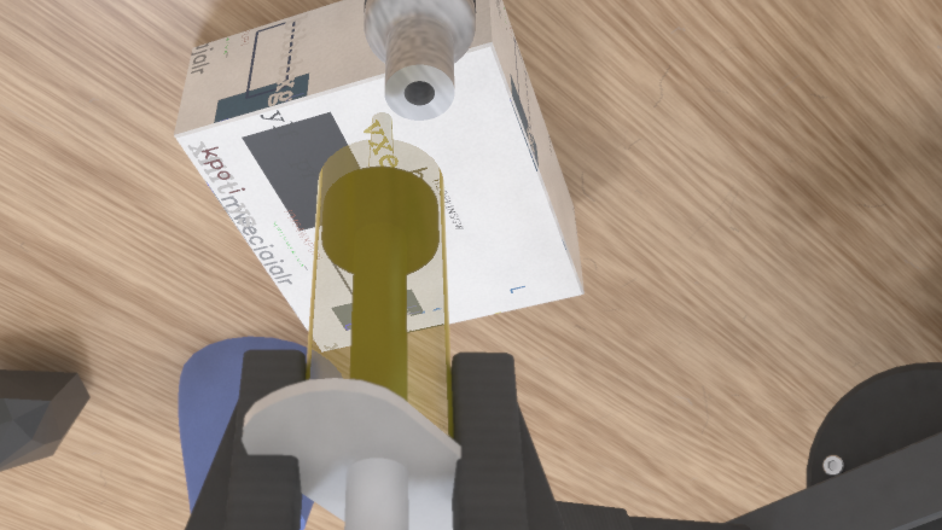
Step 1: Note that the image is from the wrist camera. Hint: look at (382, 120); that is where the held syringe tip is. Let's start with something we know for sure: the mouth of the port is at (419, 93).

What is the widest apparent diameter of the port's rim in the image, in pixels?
31 px
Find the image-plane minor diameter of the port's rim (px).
24 px
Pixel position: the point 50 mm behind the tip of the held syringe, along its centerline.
(378, 397)
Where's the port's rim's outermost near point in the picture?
(420, 81)
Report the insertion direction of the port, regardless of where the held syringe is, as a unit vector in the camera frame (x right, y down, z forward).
[0.02, -0.77, 0.64]
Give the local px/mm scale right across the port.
6.7
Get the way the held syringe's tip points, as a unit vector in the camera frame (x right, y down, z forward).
[0.00, -0.78, 0.63]
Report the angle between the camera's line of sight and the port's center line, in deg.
39°
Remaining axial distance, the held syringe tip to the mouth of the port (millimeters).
4 mm
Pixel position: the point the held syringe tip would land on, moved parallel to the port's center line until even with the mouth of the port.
(382, 102)
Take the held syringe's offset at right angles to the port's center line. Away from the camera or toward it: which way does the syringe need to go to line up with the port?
toward
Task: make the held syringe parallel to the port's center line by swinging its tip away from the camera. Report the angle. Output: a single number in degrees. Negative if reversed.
+1
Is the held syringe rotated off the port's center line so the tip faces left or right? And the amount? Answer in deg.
left, 1°
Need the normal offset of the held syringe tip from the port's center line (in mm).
6 mm
